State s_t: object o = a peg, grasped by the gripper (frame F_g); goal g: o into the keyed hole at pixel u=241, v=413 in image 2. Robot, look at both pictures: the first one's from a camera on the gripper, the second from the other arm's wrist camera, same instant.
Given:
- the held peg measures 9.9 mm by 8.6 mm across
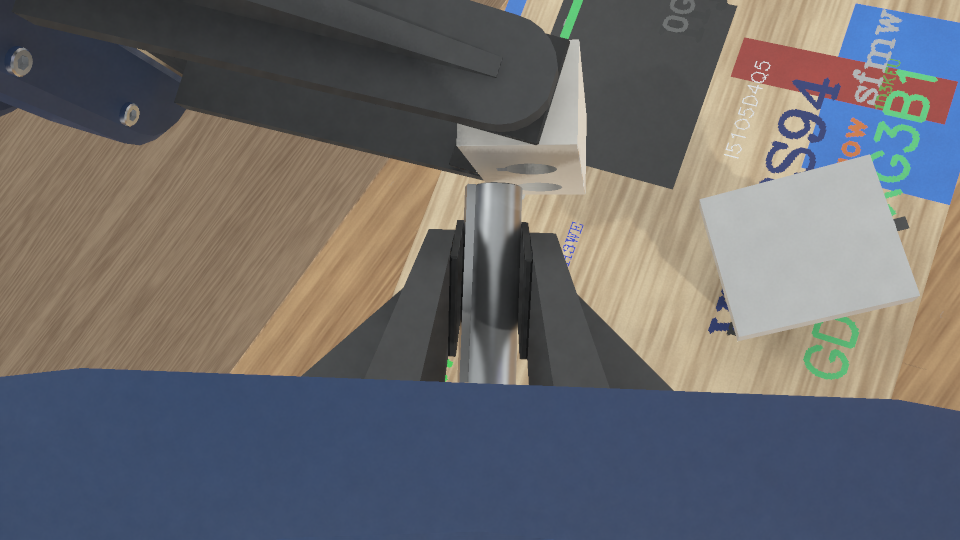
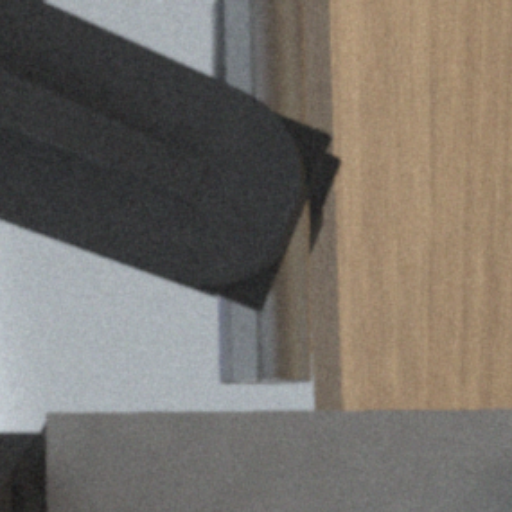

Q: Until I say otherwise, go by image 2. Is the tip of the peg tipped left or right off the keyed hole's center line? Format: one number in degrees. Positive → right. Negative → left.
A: 0.8
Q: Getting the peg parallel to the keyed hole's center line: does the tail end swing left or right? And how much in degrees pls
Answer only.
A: Right, 0.8°
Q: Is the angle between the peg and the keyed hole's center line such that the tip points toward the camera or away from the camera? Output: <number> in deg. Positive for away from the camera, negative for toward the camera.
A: 0.7
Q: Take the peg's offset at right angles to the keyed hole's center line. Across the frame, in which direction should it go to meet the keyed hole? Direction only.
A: left
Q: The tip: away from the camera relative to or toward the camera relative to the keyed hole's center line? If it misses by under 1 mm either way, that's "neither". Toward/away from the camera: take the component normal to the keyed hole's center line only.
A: Toward
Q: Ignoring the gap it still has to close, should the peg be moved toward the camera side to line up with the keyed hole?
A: No
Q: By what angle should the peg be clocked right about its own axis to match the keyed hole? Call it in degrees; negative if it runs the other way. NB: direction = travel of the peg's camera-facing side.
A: 19.6
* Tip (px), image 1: (498, 186)
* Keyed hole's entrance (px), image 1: (530, 169)
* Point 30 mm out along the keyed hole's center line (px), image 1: (527, 345)
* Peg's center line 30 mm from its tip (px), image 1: (491, 359)
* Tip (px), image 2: (265, 383)
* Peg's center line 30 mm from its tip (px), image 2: (258, 52)
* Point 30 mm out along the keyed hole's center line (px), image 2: (238, 97)
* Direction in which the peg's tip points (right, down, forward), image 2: [0.02, 1.00, 0.04]
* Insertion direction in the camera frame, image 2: [0.01, 1.00, 0.03]
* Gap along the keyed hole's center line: 3 mm
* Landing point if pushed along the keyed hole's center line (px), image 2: (265, 411)
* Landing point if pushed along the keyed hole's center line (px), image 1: (498, 172)
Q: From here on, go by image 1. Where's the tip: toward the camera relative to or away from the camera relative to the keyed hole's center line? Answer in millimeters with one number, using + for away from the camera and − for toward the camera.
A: 3
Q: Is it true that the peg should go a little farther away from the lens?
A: No
